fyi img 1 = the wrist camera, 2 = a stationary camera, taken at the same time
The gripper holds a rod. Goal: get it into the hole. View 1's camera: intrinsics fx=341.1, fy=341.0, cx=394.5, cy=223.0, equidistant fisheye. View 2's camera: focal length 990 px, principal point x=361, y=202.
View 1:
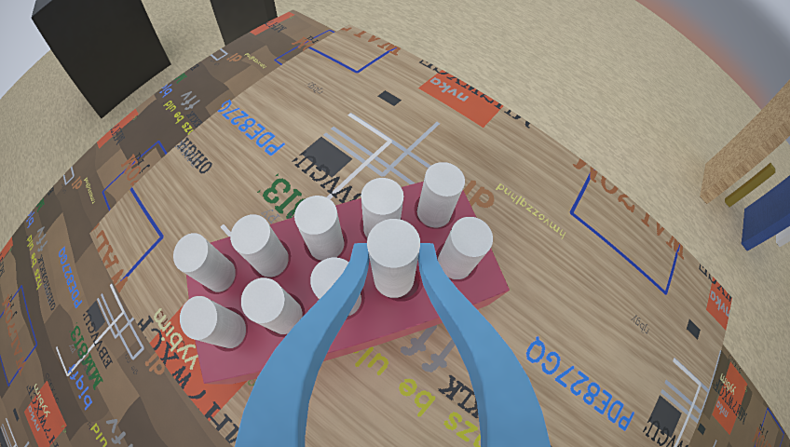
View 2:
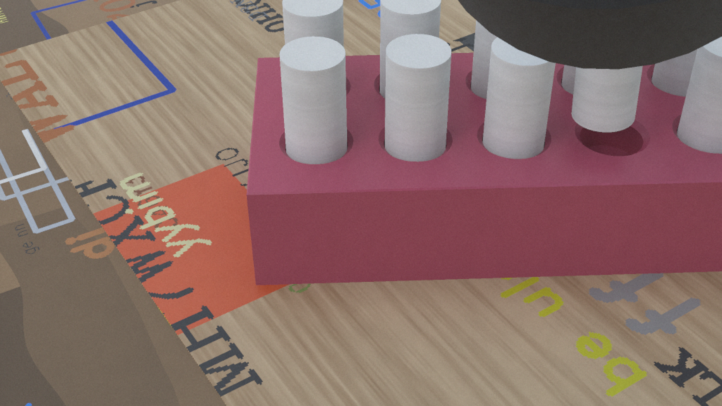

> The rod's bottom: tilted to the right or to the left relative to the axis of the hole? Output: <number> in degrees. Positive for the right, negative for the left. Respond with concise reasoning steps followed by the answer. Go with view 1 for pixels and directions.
Bottom at x=394, y=278
50 mm back along its center line: x=393, y=242
If it were straight, that would be at x=399, y=244
The difference has a component of 6.1 px to the left
At about 2.43 px/mm, that's 6.1 / 2.43 = 2.5 mm
Its top leans asin(2.5 / 50) = 3° that way, so its bottom points to the right
=> 3
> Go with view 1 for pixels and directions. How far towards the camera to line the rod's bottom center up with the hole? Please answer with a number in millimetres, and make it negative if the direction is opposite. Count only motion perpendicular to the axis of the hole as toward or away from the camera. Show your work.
View 1: bottom at x=394, y=278, hole at x=400, y=278
View 2: bottom at x=603, y=114, hole at x=612, y=133
Let g be the gap along the axis, d the offset away from view 1's camera, and s the offset to the right in view 1
s ≈ -3.8 mm
In view 1 it looks -0.5 mm out along the axis: 0.28 g + 0.96 d + 0.03 s = -0.5
In view 2 it looks 6.1 mm out along the axis: 0.82 g + 0.56 d - 0.11 s = 6.1
Solving: g = 9.0 mm, d = -3.0 mm
=> -3.0
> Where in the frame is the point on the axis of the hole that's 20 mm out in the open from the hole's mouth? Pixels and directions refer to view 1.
x=403, y=268
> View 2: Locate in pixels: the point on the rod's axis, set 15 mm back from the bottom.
x=607, y=78
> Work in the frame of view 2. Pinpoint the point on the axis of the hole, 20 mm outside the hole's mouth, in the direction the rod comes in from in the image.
x=621, y=87
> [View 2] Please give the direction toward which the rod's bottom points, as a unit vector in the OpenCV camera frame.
[0.05, 0.78, 0.62]
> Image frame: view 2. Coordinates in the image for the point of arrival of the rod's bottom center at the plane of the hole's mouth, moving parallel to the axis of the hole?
x=599, y=135
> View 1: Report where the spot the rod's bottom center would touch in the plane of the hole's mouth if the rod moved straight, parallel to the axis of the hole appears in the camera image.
x=393, y=282
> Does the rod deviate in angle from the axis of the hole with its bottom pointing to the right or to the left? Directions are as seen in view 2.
Right
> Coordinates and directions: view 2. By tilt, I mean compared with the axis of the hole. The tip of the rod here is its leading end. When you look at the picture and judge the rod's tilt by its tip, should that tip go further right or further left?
The tip should go further left.
